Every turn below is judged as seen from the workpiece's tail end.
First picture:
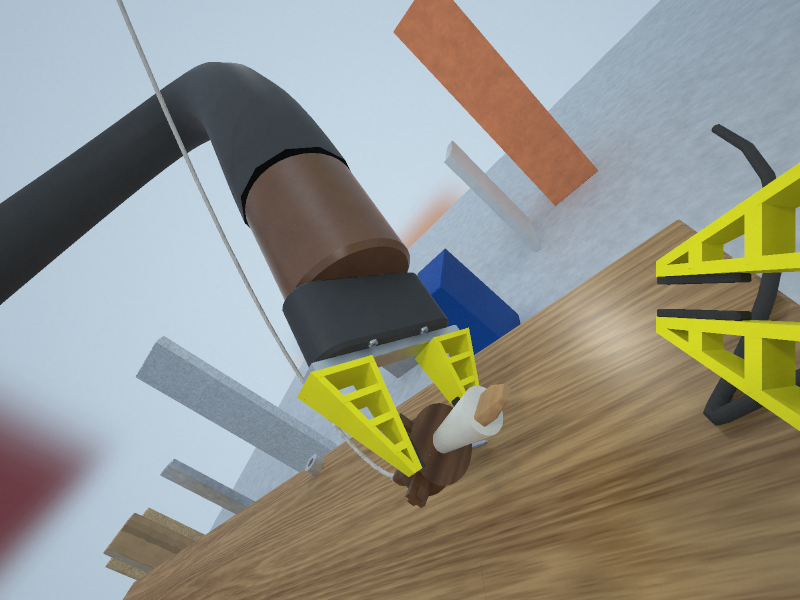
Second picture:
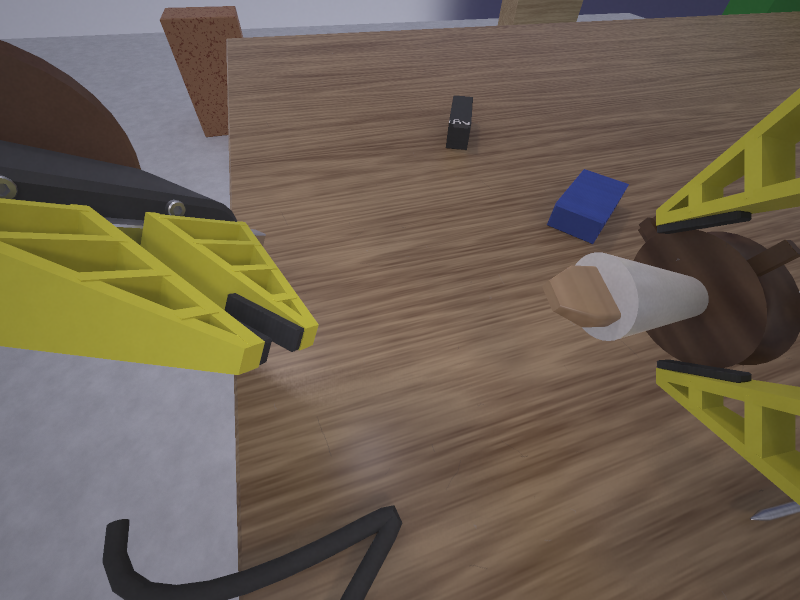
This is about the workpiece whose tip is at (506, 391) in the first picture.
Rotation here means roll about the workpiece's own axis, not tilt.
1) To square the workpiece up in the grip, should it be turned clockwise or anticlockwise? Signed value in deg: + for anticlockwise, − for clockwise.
31
